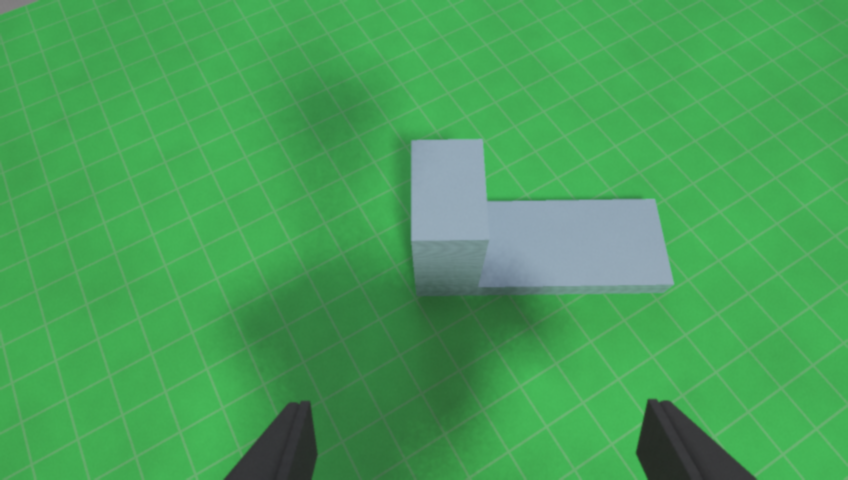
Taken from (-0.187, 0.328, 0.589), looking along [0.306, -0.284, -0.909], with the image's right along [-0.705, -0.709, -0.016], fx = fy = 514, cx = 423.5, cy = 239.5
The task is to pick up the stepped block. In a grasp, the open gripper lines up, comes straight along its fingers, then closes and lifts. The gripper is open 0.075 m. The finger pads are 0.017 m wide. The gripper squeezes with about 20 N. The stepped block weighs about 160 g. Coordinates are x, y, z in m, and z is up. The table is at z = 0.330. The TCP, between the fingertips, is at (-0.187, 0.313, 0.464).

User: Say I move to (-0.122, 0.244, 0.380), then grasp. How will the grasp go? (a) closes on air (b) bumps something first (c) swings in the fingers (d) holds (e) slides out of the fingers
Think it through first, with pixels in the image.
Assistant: Open fingertips: (378, 222) and (543, 220)
Their height above the table: 0.050 m
Way in: clear.
The fingers overlap it by 0.028 m from their tips.
Width at the pads: 0.031 m
Once gripped, the pads press on it head-on.
Weight: about 160 g
Center of mass: (493, 233)
The pads can hold that.
Answer: d

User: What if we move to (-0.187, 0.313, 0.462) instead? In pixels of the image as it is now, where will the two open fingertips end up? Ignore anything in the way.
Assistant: (315, 427) and (638, 426)

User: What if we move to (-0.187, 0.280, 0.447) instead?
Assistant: (417, 344) and (688, 342)

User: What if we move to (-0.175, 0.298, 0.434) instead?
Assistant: (352, 368) and (603, 366)

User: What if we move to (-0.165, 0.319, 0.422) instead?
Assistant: (283, 400) and (521, 398)

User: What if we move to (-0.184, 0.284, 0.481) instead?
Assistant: (393, 312) and (738, 309)

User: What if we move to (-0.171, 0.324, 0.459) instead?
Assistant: (243, 413) and (552, 411)
